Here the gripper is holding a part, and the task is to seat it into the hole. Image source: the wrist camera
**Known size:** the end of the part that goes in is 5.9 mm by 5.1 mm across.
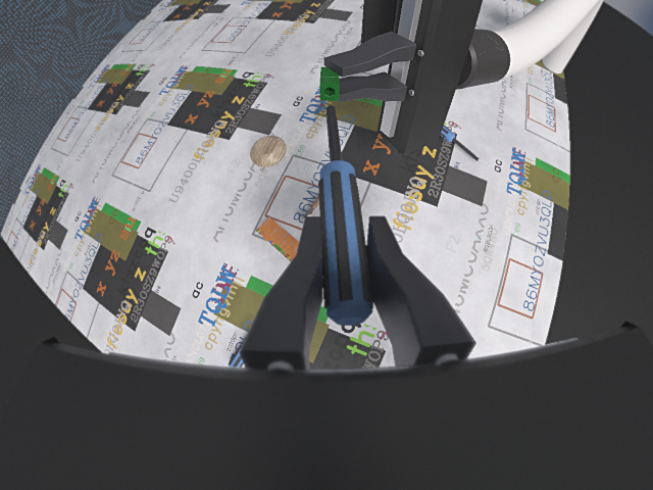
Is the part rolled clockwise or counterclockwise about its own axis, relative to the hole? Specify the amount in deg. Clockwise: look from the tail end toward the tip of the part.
Unclear from this view: probably between 0 degrees and 30 degrees counterclockwise. A closer look or another angle would help.

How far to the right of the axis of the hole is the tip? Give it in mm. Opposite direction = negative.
+0.9

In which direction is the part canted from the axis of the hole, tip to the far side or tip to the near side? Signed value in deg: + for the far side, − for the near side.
0

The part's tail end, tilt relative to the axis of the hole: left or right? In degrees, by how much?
right, 4 degrees

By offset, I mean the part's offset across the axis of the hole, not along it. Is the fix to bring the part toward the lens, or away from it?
Toward the lens, 1.7 mm.

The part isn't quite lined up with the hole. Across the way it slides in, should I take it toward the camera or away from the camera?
toward

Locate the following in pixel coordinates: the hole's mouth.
(329, 92)

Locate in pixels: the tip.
(330, 108)

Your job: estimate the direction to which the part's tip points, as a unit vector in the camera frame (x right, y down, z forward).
[-0.05, -0.86, 0.51]

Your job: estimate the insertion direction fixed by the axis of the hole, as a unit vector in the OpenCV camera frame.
[0.02, -0.86, 0.51]

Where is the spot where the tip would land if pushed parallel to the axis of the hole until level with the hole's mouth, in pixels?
(330, 94)

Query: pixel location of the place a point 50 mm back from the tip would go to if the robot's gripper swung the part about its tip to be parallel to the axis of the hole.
(329, 169)

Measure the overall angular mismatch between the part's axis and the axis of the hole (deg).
4 degrees
